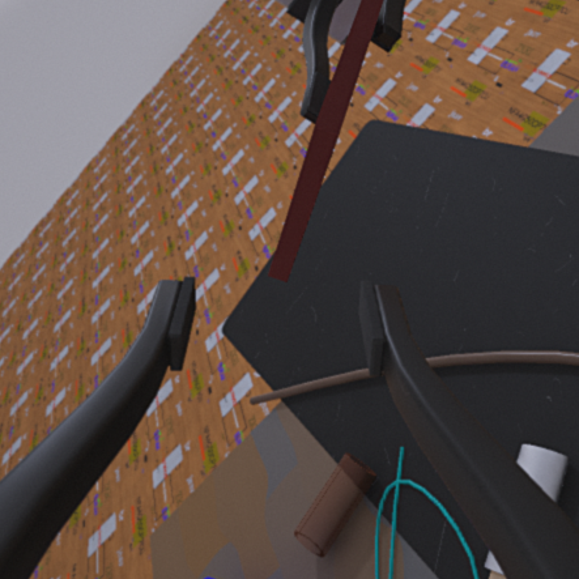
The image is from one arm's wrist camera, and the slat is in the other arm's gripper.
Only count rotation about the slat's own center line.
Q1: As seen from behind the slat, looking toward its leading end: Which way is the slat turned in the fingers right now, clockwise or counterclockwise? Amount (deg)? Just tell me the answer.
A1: clockwise, 21°
